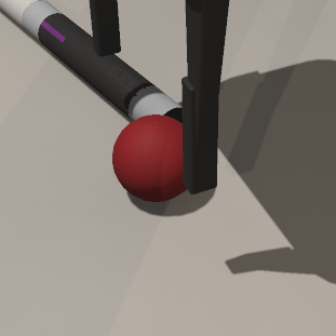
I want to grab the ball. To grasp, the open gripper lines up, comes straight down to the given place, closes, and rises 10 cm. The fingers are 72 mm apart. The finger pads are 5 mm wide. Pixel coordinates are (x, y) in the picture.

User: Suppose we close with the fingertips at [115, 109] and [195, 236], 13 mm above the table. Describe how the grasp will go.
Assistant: It's held firmly, and lifts cleanly.
